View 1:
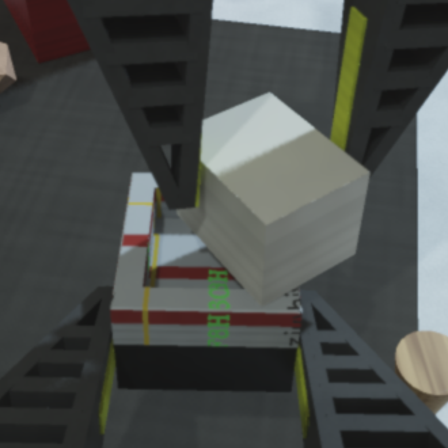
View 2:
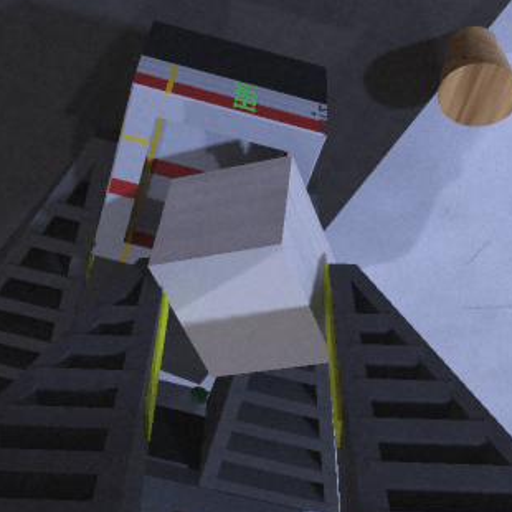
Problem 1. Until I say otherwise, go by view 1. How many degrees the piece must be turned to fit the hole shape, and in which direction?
34.6° clockwise
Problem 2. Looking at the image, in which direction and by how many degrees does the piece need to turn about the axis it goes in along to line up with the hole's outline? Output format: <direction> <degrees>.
clockwise 34.6
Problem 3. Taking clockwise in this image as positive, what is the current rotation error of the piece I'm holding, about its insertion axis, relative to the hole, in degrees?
-34.6°
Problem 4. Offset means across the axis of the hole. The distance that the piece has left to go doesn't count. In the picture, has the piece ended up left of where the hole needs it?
No
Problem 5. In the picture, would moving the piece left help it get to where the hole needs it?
Yes
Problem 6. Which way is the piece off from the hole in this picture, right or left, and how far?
Right, 11.2 mm
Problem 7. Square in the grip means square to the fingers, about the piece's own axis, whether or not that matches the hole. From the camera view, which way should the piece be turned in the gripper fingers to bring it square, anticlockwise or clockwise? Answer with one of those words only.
clockwise
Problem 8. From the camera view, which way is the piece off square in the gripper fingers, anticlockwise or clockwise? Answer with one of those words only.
anticlockwise
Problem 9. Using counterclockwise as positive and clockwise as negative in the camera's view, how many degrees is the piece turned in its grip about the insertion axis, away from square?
+20.9°
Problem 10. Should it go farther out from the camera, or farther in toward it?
Farther out from the camera, 0.8 mm.
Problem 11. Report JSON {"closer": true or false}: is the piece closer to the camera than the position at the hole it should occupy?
{"closer": true}
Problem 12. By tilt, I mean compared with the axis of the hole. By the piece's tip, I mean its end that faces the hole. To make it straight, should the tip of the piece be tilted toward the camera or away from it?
The tip should be tilted 4.9° toward the camera.
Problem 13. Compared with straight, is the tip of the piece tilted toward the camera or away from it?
The tip is tilted 4.9° away from the camera.
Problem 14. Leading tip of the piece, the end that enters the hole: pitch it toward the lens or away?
Toward the lens
